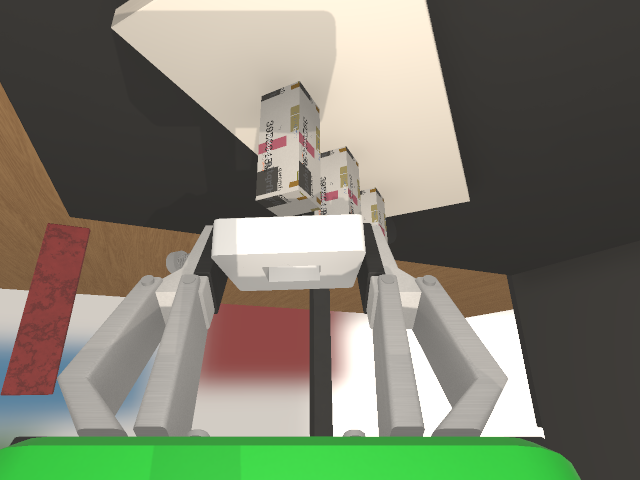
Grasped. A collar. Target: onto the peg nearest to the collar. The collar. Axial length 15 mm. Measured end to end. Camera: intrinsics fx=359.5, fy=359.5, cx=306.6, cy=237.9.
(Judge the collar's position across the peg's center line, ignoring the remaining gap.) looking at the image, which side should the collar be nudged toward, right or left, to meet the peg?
left

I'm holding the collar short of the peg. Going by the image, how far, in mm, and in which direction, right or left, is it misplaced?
1.9 mm, right

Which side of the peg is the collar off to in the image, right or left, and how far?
Right, 1.9 mm

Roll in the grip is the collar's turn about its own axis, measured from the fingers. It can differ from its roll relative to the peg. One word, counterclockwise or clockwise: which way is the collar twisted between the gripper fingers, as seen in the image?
counterclockwise

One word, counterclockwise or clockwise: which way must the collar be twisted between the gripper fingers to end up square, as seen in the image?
clockwise

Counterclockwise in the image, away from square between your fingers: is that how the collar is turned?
Yes

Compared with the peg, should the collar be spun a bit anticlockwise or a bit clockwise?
anticlockwise

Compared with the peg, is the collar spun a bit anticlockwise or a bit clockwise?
clockwise

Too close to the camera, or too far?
Too close.
